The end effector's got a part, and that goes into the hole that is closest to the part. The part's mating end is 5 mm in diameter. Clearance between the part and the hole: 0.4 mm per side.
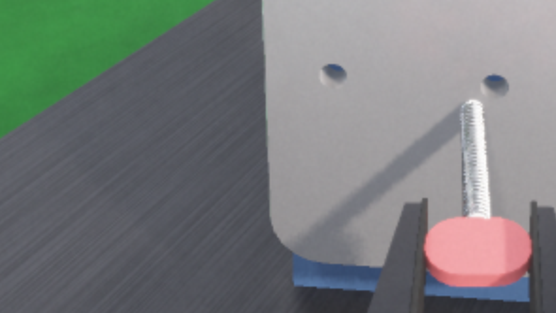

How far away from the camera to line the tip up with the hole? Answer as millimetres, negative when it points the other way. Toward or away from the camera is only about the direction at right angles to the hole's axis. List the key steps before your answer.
Tip at (472,109), hole at (494,86)
Gap along the axis ≈ 0.3 mm
Pushed straight in, it lands at (472,108)
Its miss has a component of 22.8 px away from the camera
Scale that way ≈ 4.14 px/mm
Offset = 22.8 / 4.14 = 5.5 mm
Final answer: -5.5

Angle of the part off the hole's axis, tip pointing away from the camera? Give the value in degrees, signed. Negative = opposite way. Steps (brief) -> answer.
If it were straight, the part would be seen about 34° from end-on
It's seen about 37° from end-on
Its tail end leans 37 - 34 = 3° away from the camera, so its tip points toward the camera
Final answer: -3

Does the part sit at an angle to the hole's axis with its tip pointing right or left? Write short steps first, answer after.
Tip at (472,109)
30 mm back along its center line: (476,214)
If it were straight, that would be at (465,205)
The difference has a component of 11.6 px right
At about 5.64 px/mm, that's 11.6 / 5.64 = 2.1 mm
Its tail end leans asin(2.1 / 30) = 4° that way, so its tip points left
Final answer: Left

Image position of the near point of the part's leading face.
(472,99)

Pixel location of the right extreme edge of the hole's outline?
(508,87)

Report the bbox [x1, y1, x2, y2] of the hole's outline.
[480, 74, 508, 99]

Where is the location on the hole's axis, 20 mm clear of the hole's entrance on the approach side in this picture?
(492,145)
